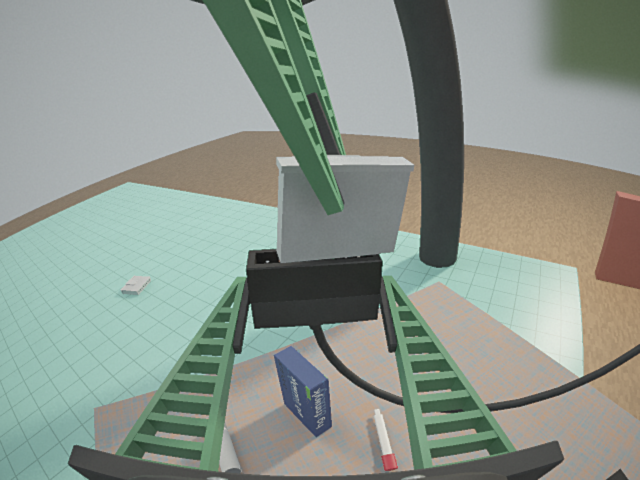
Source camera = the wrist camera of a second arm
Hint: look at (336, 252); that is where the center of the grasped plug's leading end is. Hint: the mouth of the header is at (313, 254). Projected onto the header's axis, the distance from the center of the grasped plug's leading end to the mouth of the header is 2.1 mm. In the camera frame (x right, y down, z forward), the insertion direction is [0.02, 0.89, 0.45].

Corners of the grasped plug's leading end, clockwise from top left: (276, 251), (385, 242), (393, 252), (280, 263)
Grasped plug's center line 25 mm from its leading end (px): (346, 176)
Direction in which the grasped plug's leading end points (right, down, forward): [-0.08, 0.86, 0.51]
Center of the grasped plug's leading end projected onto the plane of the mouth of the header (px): (336, 258)

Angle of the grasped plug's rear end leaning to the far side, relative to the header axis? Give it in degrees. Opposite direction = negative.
-4

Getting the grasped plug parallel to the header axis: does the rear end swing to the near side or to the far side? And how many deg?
Far side, 4 deg

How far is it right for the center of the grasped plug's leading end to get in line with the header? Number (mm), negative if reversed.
-7.4

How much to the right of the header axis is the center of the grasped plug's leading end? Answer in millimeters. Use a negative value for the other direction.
7.4

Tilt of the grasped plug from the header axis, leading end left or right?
Left

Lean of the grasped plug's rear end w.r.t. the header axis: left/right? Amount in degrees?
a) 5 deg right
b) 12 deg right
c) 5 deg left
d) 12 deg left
a

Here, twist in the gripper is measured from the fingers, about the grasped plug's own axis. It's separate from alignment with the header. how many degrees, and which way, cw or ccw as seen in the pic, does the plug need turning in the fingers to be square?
29° cw

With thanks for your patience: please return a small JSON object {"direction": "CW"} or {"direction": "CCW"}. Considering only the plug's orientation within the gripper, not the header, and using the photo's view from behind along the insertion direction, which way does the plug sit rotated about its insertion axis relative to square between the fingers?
{"direction": "CCW"}

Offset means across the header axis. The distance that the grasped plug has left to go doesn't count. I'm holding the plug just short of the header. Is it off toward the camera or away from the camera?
It's off toward the camera.

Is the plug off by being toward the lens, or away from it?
Toward the lens, 2.3 mm.

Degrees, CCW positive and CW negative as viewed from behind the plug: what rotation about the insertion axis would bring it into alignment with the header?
-10°

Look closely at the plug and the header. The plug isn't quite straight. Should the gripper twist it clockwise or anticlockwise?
clockwise
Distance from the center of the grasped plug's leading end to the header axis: 7.7 mm
